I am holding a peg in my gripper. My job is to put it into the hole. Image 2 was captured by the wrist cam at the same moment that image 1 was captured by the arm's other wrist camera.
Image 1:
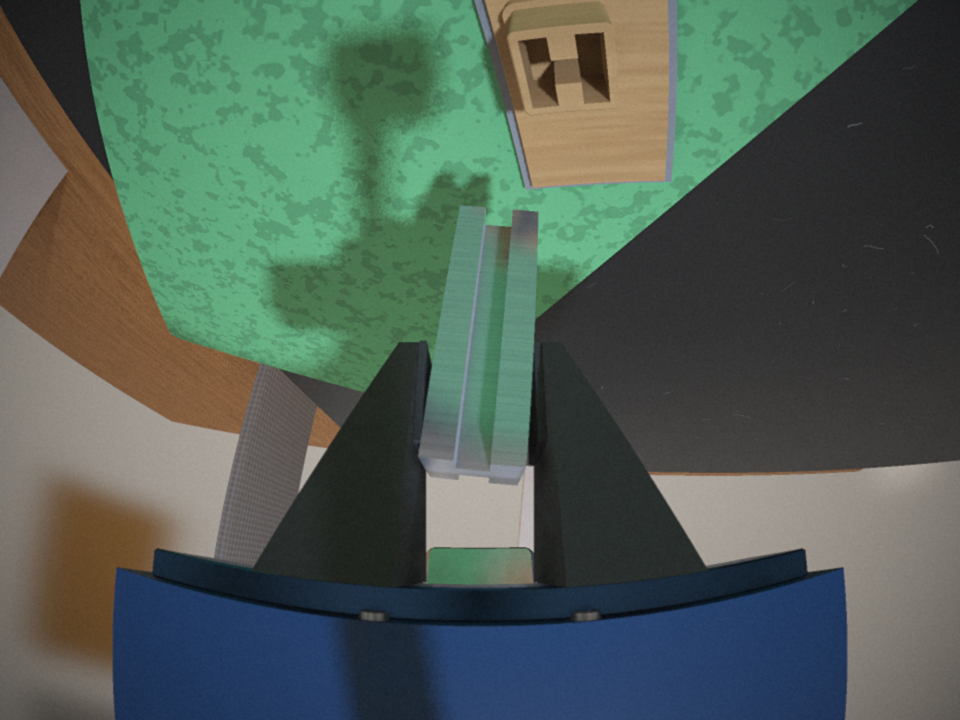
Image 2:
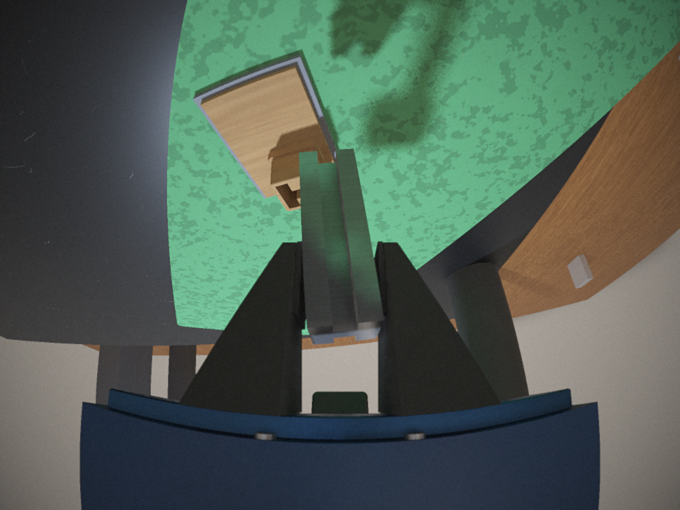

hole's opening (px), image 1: (566, 71)
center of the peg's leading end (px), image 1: (498, 234)
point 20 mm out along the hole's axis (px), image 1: (570, 114)
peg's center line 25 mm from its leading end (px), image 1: (489, 315)
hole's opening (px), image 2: (300, 193)
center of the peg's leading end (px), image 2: (327, 169)
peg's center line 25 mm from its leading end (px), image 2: (333, 224)
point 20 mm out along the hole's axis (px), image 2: (301, 226)
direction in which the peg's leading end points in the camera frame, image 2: [-0.10, -0.87, 0.48]
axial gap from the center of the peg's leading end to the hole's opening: 2.12 cm
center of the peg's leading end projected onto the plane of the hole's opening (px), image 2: (323, 133)
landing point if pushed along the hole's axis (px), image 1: (503, 181)

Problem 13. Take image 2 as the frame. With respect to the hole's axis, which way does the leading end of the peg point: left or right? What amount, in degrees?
0°

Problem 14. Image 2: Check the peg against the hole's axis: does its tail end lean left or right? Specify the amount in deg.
0°

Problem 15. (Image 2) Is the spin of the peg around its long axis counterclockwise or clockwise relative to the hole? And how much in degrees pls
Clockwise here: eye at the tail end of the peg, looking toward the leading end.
clockwise, 14°

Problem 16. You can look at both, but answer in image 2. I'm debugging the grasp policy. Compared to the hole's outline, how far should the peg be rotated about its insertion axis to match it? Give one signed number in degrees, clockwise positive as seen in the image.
-14°

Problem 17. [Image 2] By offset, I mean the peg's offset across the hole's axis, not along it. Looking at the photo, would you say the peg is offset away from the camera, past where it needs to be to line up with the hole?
No

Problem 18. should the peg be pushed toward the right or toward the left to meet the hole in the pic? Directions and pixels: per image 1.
toward the right

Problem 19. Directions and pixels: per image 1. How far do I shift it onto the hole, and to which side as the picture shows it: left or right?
15.2 mm to the right
